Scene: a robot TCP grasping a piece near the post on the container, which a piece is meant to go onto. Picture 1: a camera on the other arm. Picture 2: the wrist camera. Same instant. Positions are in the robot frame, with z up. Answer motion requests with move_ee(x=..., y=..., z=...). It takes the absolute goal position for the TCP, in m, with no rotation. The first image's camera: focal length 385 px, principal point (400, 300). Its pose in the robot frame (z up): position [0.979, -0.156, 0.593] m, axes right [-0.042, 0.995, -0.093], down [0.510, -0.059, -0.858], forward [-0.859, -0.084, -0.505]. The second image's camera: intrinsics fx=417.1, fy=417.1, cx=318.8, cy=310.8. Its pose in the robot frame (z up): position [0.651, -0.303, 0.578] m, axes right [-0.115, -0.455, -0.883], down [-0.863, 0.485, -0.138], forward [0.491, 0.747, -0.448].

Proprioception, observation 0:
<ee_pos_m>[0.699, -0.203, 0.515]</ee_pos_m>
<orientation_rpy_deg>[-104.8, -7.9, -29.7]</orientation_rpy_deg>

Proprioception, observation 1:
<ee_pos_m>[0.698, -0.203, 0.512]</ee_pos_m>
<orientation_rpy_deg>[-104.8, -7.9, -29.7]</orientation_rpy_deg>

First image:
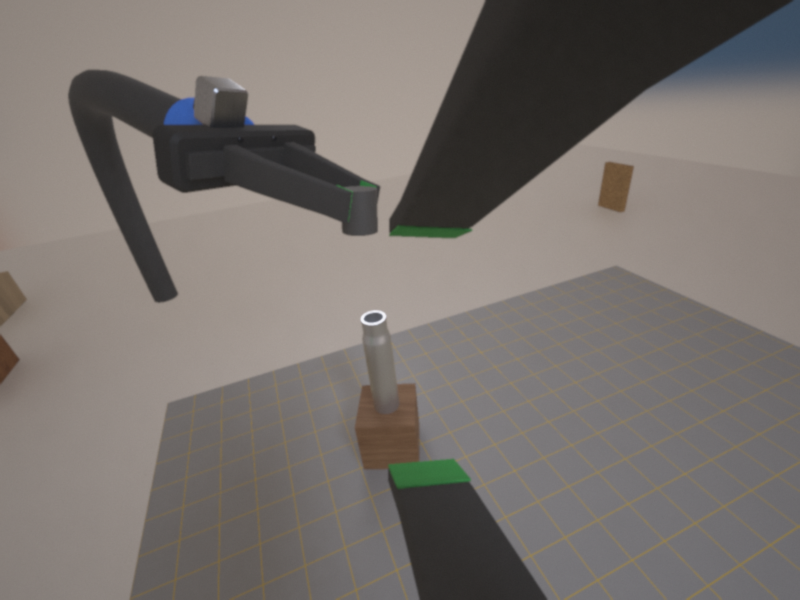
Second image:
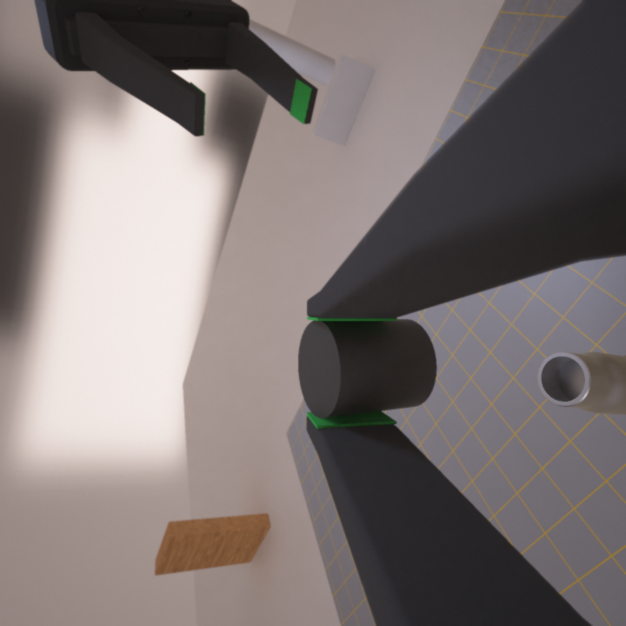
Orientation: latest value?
[-104.8, -7.9, -29.7]
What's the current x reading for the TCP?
0.698
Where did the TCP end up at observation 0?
[0.699, -0.203, 0.515]
